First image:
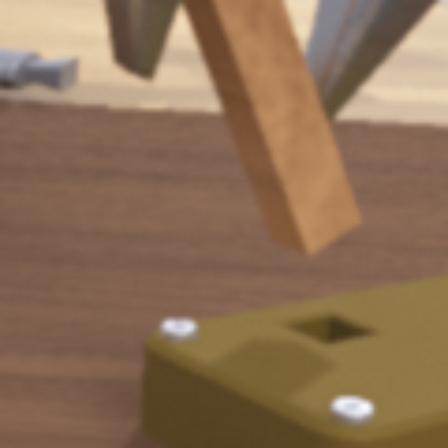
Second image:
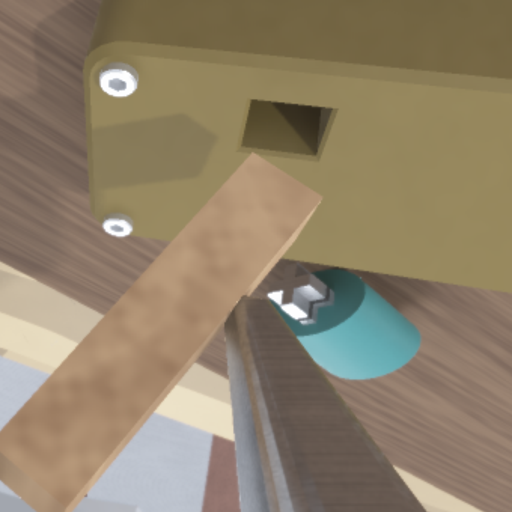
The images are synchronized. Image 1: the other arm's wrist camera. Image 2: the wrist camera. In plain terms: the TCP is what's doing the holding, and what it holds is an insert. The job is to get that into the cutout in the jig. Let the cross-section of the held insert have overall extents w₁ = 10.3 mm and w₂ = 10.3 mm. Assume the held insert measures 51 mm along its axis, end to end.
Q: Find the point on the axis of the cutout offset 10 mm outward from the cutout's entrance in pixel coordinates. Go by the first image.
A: (334, 265)
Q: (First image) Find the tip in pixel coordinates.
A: (316, 231)
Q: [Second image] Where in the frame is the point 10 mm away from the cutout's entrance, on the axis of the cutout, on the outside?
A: (276, 189)
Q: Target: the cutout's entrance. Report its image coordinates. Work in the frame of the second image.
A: (284, 131)
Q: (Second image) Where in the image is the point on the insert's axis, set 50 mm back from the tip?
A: (27, 483)
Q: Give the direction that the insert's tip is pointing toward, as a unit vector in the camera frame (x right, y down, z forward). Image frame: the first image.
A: [0.38, 0.78, 0.50]
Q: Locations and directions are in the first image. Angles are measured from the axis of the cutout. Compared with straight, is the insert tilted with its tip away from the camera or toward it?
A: It's tilted with its tip away from the camera.
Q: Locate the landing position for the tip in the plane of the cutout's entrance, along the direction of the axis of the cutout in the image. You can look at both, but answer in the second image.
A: (285, 111)
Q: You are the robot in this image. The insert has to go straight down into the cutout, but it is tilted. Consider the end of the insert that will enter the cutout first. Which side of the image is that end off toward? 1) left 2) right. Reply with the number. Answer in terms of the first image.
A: 2
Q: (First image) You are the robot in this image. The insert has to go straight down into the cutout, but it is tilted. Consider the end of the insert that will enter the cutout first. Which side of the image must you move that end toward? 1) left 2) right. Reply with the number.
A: 1
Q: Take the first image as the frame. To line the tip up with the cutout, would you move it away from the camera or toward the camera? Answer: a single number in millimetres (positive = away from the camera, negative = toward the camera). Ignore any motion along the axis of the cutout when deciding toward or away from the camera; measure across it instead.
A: -2.7
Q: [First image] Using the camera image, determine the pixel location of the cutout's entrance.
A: (328, 327)
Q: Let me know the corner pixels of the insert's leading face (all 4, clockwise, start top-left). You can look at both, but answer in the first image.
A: (272, 241), (323, 207), (361, 221), (309, 255)
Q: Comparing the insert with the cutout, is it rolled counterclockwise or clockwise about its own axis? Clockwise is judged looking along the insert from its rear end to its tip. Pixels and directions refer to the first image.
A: clockwise
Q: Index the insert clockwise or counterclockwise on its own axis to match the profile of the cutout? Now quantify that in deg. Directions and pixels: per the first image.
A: counterclockwise, 8°
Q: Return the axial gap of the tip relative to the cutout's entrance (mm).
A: 14.4 mm
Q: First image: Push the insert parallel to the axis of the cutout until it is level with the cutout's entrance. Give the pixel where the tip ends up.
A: (307, 320)
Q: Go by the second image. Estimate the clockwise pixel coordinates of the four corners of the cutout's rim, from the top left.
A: (250, 101), (332, 111), (315, 159), (240, 149)
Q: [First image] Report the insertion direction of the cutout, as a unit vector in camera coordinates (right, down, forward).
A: [-0.05, 0.92, 0.38]
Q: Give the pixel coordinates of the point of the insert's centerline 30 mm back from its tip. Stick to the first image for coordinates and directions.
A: (252, 57)
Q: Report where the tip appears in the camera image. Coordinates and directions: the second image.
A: (274, 197)
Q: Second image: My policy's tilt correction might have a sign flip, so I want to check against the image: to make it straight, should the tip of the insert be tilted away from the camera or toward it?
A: The tip should be tilted toward the camera.
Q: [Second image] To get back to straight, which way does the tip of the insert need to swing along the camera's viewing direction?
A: Toward the camera
